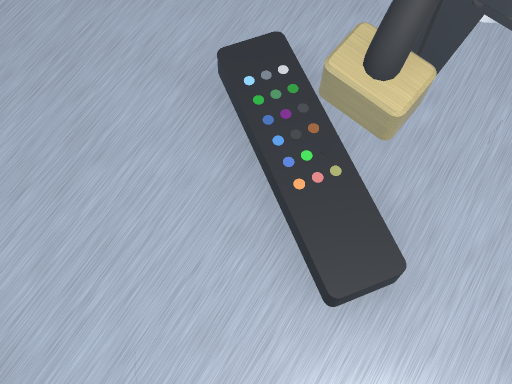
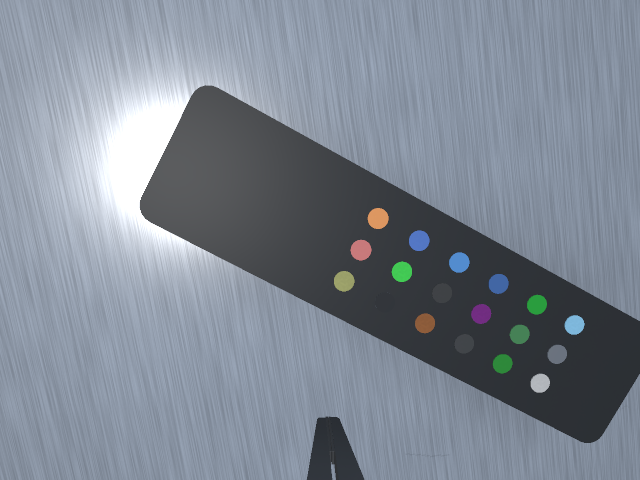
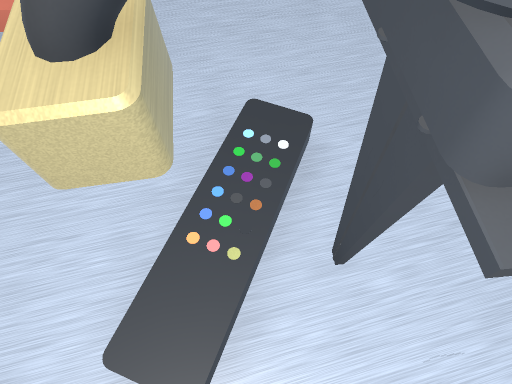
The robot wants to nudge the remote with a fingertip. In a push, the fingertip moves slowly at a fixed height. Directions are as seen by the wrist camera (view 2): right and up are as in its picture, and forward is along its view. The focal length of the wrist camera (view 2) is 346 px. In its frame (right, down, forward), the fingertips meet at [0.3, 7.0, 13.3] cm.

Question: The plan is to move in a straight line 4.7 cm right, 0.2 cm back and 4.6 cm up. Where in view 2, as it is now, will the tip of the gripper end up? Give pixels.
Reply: [452, 303]

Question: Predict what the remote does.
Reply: It slides, and turns counterclockwise by about 15° (seen from above).
